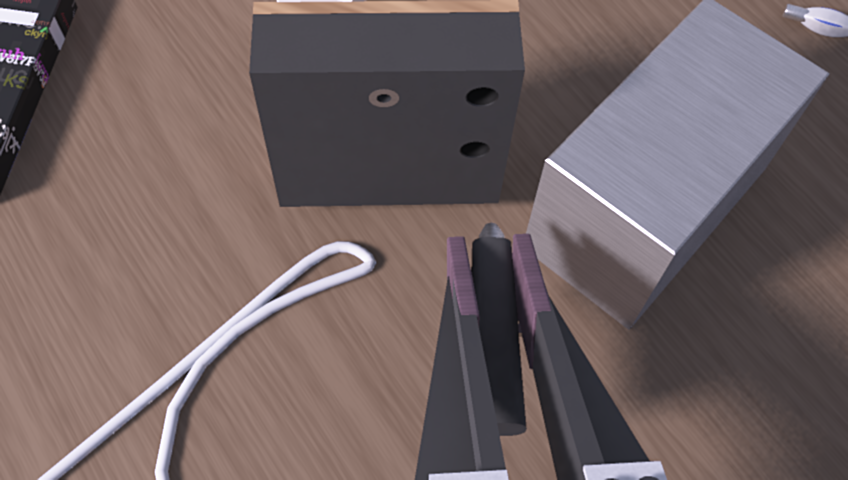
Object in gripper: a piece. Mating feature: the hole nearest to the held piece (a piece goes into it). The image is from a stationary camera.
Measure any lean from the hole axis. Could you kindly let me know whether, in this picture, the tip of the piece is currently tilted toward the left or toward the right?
The tip is tilted toward the right.
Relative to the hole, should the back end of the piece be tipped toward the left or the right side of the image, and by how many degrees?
Toward the right side, 2 degrees
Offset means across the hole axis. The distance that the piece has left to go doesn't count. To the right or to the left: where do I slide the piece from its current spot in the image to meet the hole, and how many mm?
To the left, 3.5 mm
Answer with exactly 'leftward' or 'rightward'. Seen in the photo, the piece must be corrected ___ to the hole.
leftward
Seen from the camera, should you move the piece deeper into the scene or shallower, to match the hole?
Shallower
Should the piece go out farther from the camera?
No
